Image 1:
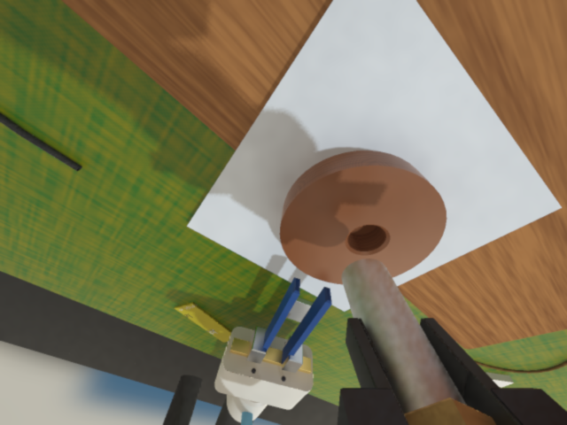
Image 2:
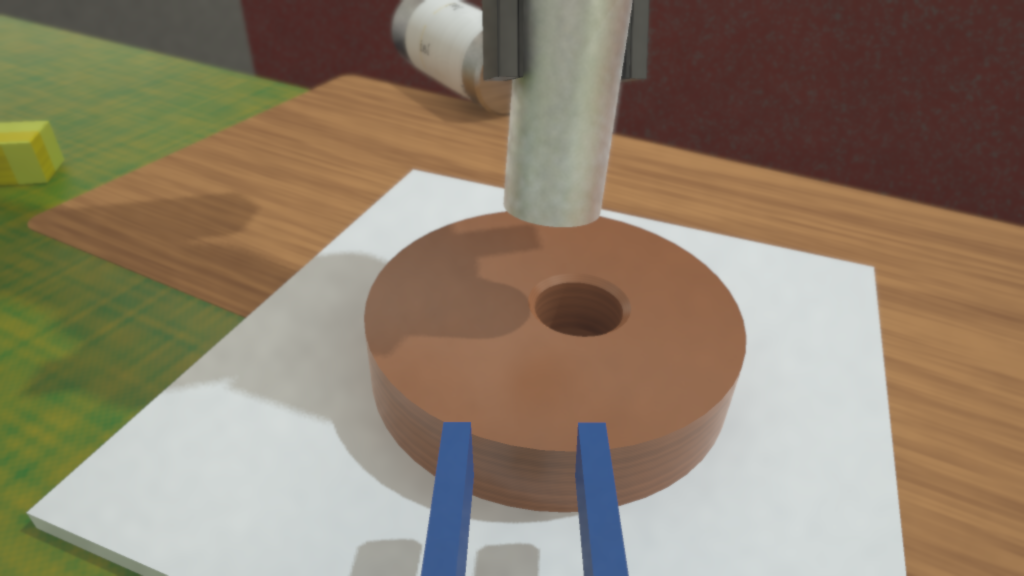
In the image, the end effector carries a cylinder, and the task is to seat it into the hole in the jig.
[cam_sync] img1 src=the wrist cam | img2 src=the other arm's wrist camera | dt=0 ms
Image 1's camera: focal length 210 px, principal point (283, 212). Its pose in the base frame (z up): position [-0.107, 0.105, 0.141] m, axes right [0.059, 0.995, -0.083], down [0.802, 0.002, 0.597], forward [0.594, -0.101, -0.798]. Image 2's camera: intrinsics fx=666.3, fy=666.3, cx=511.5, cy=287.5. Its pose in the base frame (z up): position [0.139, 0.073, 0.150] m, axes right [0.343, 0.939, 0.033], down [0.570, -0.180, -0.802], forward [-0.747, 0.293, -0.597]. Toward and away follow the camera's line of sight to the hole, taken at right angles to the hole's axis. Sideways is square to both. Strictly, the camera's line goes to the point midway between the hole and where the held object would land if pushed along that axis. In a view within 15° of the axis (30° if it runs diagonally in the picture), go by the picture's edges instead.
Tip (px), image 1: (363, 275)
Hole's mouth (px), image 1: (367, 240)
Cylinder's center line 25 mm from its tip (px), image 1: (381, 315)
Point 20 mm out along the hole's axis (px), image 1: (374, 263)
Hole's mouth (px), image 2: (579, 303)
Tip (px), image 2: (551, 207)
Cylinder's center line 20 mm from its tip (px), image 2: (560, 133)
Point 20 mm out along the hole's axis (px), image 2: (586, 246)
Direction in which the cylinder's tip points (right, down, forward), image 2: [-0.08, 0.87, 0.48]
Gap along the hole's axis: 0.0323 m
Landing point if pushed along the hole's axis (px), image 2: (544, 302)
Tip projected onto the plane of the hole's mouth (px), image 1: (353, 237)
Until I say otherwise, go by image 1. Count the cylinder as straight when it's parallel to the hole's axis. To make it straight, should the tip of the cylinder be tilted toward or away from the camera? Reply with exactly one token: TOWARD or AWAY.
TOWARD
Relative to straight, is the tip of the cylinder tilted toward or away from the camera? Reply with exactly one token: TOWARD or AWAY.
AWAY
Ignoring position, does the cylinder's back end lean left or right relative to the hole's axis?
Right
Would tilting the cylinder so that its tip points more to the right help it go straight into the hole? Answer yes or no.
yes
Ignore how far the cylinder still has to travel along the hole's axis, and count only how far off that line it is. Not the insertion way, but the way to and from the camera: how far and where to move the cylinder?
6.6 mm farther from the camera
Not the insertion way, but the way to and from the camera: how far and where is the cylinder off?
6.6 mm too close to the camera
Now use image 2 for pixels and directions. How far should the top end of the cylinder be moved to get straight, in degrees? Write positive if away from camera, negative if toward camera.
-8°
